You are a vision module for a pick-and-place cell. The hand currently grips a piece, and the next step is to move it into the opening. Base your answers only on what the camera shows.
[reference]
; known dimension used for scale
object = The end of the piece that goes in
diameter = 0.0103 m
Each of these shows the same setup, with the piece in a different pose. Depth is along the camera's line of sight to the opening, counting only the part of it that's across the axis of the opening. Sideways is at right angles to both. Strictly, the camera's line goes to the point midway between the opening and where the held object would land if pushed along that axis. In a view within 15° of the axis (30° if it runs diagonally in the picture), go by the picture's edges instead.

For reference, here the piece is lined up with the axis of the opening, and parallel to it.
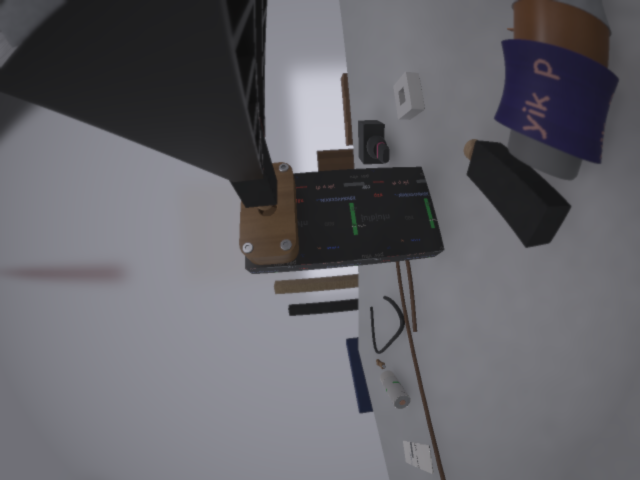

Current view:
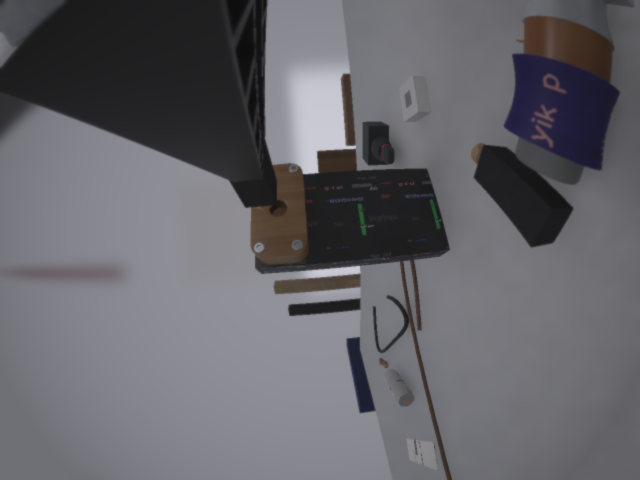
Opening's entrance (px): (278, 207)
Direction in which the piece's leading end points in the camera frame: [0.01, 0.35, 0.94]

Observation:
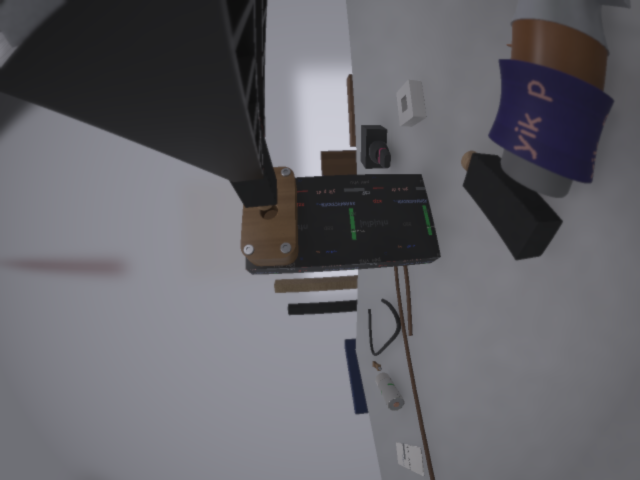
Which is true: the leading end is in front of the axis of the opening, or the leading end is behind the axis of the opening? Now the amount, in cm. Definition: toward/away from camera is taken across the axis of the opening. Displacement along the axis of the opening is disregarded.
0.00 cm
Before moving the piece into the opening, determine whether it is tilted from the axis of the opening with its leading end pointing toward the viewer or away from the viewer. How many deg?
0°
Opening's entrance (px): (268, 210)
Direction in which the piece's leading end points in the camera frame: [0.01, 0.35, 0.94]

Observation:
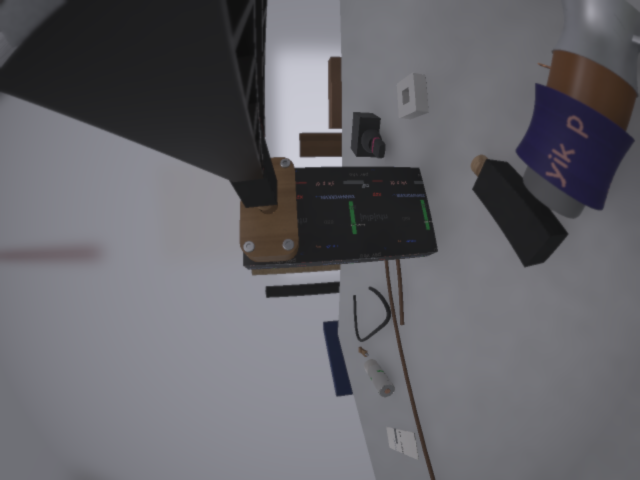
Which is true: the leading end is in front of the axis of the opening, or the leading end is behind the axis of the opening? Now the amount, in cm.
Behind, 0.09 cm
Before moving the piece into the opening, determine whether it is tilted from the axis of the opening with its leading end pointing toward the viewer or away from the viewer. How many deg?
Toward, 6°
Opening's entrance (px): (268, 204)
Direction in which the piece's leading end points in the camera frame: [0.01, 0.35, 0.94]

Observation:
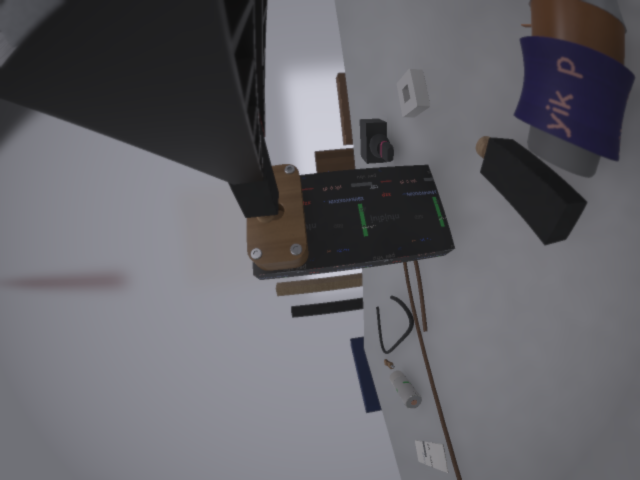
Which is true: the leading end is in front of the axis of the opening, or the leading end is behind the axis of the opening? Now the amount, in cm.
In front, 0.25 cm
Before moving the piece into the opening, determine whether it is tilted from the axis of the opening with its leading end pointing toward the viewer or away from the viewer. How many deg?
Toward, 10°
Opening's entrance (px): (274, 210)
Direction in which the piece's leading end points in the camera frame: [0.05, 0.51, 0.86]

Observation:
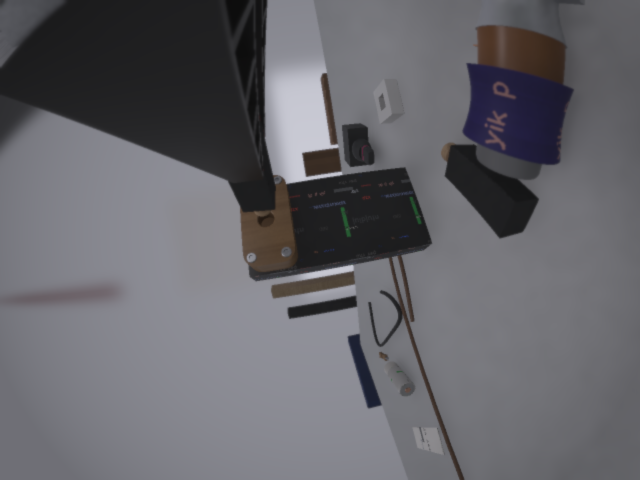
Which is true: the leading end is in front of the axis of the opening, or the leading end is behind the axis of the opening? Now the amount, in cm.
In front, 0.36 cm
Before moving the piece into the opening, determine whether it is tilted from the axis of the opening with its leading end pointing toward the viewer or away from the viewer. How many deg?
Toward, 4°
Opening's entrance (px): (265, 218)
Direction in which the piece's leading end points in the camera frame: [-0.01, 0.43, 0.90]

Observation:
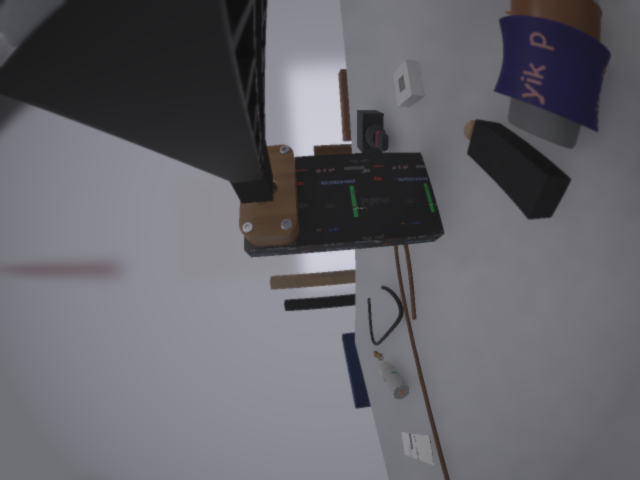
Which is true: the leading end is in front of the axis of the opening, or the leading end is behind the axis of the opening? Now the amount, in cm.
In front, 0.44 cm
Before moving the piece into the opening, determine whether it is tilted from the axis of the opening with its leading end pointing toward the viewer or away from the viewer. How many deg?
Away, 4°
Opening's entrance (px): (268, 187)
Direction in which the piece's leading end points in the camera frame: [-0.06, 0.29, 0.96]
